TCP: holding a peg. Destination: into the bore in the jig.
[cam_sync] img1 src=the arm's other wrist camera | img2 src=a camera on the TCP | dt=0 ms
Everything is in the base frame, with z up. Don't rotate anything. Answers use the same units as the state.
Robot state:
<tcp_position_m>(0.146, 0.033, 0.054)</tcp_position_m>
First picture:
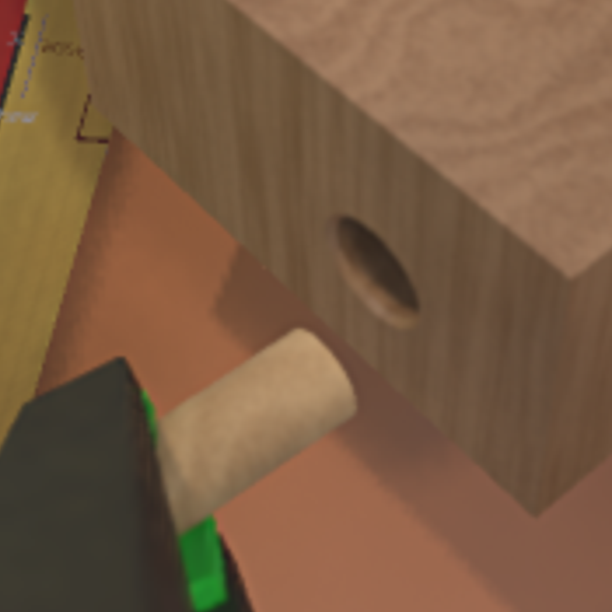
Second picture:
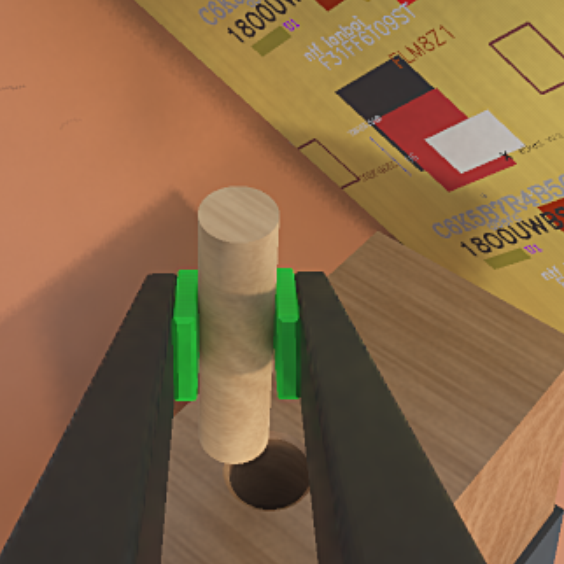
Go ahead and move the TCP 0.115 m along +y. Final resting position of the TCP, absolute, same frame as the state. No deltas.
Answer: (0.146, 0.148, 0.054)
